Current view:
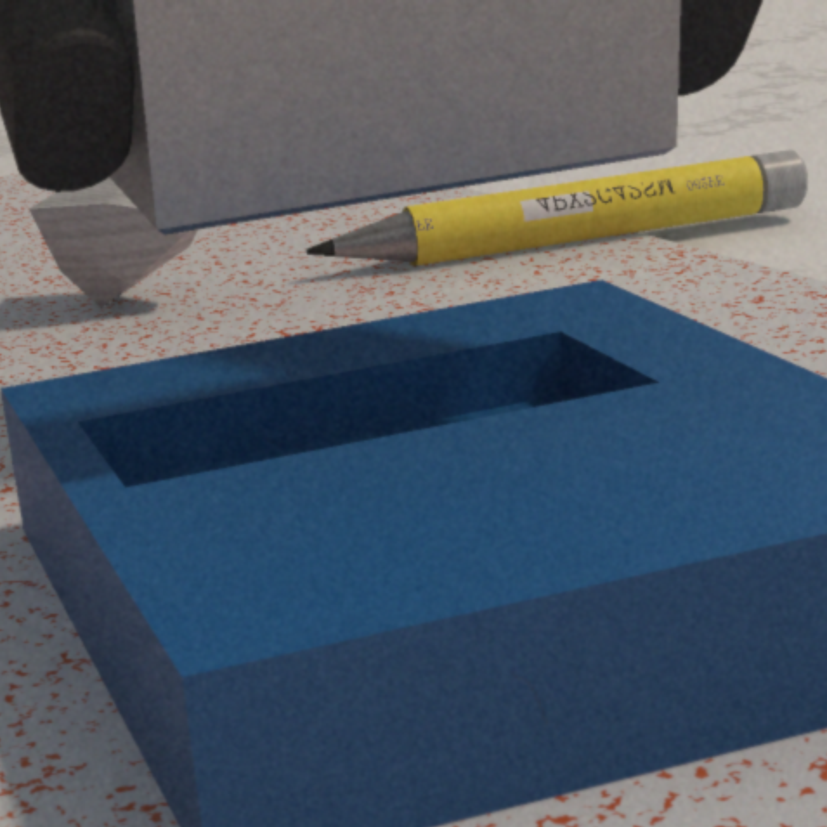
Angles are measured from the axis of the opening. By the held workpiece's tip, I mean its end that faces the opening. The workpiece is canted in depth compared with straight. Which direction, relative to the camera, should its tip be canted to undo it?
Toward the camera
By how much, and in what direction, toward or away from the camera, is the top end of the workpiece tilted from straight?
5.3° toward the camera
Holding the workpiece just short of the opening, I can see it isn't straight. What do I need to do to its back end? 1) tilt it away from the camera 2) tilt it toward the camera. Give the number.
1
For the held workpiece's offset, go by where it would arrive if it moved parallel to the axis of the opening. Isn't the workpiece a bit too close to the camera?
No
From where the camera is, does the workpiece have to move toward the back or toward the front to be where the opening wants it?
front
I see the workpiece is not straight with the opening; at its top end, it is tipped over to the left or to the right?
It is tipped to the right.
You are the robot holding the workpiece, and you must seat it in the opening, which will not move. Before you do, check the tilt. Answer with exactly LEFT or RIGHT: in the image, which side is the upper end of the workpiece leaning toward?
RIGHT
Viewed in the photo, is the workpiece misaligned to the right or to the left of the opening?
Right
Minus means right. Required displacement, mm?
5.0 mm
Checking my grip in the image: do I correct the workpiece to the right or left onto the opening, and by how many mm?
Left, 5.0 mm
